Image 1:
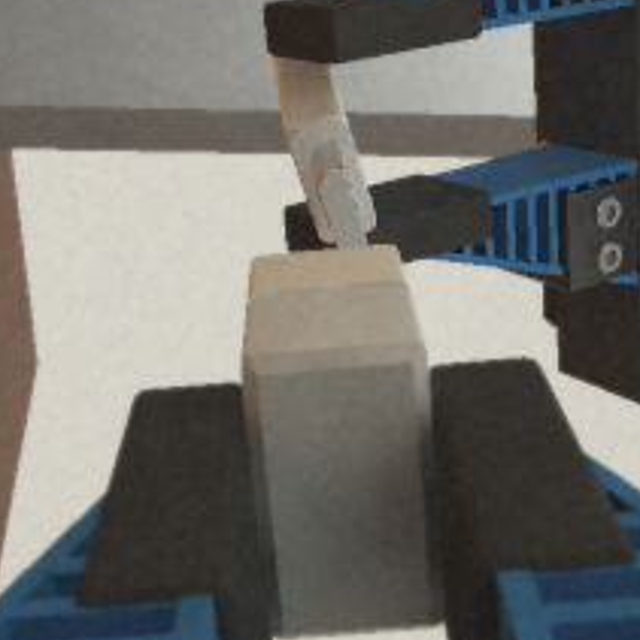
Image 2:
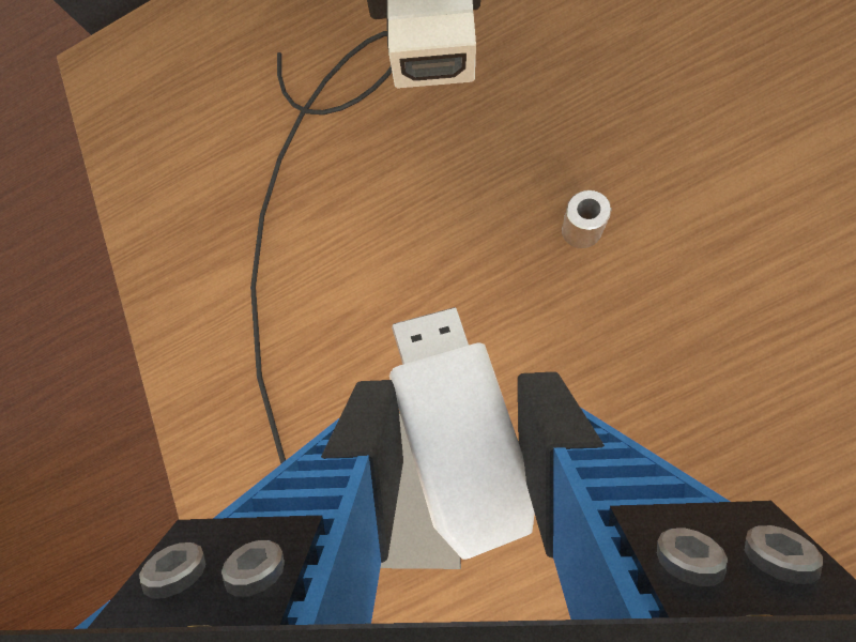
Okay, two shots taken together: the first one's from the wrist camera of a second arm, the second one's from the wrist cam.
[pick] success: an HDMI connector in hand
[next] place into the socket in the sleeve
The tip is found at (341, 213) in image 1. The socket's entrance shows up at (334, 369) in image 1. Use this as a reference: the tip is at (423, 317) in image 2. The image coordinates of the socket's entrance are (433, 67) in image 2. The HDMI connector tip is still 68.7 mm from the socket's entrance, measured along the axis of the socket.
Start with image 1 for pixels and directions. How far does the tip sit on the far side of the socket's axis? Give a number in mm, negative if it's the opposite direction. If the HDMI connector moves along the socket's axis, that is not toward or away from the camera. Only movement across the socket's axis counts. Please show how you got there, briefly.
Image 1: tip at (341, 213), socket at (334, 369)
Image 2: tip at (423, 317), socket at (433, 67)
Let g be the gap along the axis, d the offset away from image 1's camera, and s the offset to the right in image 1
s ≈ 2.8 mm
In image 1 it looks 21.5 mm out along the axis: 0.38 g - 0.92 d + 0.03 s = 21.5
In image 2 it looks 46.3 mm out along the axis: 0.7 g - 0.01 d - 0.71 s = 46.3
Solving: g = 69.1 mm, d = 5.2 mm
Answer: +5.2

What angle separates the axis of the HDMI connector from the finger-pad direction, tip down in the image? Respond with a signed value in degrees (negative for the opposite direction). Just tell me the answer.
+15

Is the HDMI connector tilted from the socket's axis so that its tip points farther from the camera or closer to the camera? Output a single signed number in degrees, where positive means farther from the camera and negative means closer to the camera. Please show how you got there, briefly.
Tip at (341, 213)
30 mm back along its center line: (316, 120)
If it were straight, that would be at (334, 164)
The difference has a component of 47.7 px closer to the camera
At about 6.1 px/mm, that's 47.7 / 6.1 = 7.8 mm
Its tail end leans asin(7.8 / 30) = 15° that way, so its tip points farther from the camera
Answer: +15

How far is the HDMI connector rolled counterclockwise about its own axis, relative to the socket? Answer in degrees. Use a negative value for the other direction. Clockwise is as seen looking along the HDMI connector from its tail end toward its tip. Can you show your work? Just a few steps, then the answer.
Across its tip, its midline runs from (325, 218) to (357, 208)
Matched to the socket, that would run from (325, 215) to (357, 211)
So it's rolled about 12° clockwise
Answer: -12

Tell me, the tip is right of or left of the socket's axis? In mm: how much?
2.8 mm right

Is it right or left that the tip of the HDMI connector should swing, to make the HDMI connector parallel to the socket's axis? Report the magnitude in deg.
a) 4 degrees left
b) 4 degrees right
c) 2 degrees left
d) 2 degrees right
a

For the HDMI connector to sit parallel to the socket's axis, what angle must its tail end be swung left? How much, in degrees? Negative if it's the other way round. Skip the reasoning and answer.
-4
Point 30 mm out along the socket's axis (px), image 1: (324, 264)
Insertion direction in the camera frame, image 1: [-0.01, 0.28, -0.96]
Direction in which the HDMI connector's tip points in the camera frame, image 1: [0.09, 0.51, -0.86]
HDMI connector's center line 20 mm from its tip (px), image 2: (452, 408)
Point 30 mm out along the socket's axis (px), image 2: (438, 167)
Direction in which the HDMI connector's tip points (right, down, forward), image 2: [-0.30, -0.93, 0.21]
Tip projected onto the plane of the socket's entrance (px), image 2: (413, 60)
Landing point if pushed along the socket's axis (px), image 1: (372, 419)
